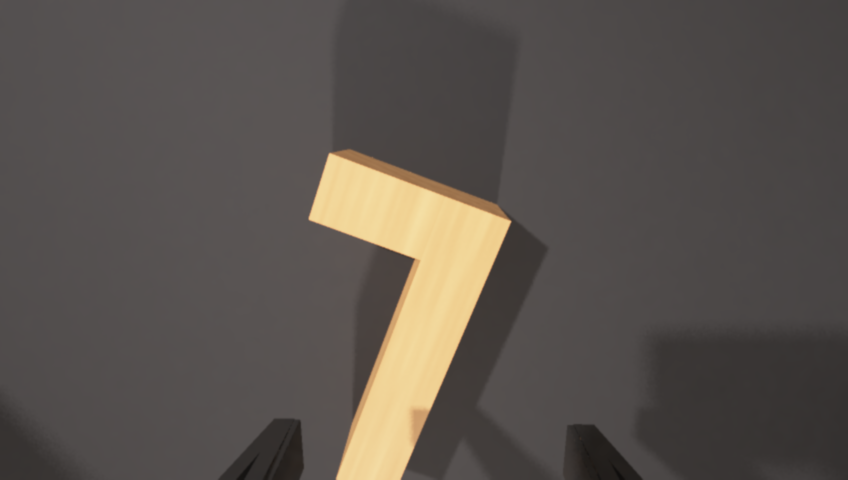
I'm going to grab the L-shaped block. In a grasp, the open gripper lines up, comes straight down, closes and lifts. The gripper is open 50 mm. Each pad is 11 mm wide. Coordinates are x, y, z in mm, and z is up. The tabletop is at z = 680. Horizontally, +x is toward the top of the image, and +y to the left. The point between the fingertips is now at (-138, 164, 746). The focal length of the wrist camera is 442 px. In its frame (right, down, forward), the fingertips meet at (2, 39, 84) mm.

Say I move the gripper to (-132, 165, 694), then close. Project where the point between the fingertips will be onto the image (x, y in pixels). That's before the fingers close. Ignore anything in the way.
(431, 310)

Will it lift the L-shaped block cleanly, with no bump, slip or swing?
Yes.

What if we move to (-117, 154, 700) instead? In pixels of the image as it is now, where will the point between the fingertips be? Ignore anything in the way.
(472, 270)
